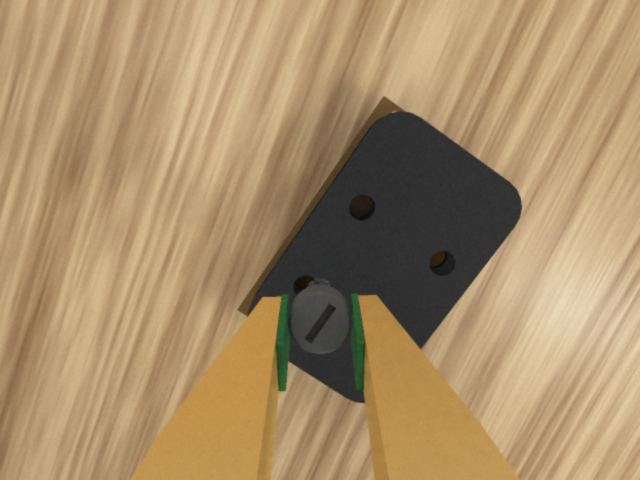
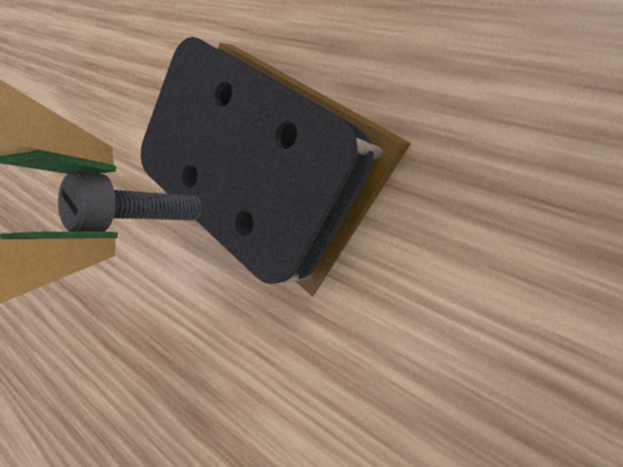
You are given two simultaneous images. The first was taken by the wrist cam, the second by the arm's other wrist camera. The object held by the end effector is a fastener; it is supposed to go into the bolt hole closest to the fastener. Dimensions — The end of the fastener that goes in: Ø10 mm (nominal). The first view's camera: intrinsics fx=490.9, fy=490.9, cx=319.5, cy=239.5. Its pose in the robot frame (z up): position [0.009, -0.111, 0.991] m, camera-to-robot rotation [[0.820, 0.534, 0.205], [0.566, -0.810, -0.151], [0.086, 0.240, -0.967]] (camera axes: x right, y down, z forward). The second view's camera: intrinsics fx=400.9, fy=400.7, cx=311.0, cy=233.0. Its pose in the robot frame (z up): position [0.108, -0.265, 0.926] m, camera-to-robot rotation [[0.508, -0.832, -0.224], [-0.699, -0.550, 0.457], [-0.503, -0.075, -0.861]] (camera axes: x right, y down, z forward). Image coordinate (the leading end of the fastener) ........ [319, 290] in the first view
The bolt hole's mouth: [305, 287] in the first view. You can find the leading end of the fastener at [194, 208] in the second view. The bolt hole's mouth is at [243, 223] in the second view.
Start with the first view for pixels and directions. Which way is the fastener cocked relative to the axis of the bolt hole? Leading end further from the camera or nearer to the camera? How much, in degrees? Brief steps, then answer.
If it were straight, the fastener would be seen about 16° from end-on
It's seen about 12° from end-on
Its back end leans 16 - 12 = 4° nearer to the camera, so its leading end points further from the camera
So: 4° further
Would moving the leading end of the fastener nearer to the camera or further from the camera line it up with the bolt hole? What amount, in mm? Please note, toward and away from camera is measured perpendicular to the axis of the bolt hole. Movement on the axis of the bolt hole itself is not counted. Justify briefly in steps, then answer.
The first view: leading end at [319, 290], bolt hole at [305, 287]
The second view: leading end at [194, 208], bolt hole at [243, 223]
Let g be the gap along the axis, d the offset away from the first view's camera, and s the offset to the right in the first view
s ≈ 5.6 mm
In the first view it looks 0.3 mm out along the axis: 0.28 g + 0.96 d - 0.05 s = 0.3
In the second view it looks 19.3 mm out along the axis: 0.68 g - 0.73 d - 0.01 s = 19.3
Solving: g = 22.2 mm, d = -5.9 mm
So: 5.9 mm further
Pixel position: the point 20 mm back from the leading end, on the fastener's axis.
[319, 302]
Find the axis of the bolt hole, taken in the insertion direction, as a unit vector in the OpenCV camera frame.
[0.00, -0.18, 0.98]
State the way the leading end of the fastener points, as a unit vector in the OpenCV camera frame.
[0.00, -0.12, 0.99]
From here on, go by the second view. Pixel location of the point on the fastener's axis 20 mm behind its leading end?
[147, 205]
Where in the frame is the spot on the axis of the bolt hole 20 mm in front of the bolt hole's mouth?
[208, 222]
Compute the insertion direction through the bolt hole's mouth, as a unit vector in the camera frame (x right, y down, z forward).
[0.55, -0.01, 0.83]
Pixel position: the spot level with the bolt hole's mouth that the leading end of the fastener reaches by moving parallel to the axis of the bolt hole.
[234, 210]
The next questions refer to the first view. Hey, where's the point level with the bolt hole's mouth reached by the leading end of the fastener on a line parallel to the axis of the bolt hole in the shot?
[319, 275]
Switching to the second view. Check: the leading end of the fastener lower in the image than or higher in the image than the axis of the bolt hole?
higher
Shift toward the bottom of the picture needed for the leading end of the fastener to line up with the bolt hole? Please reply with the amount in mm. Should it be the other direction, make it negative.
5.6
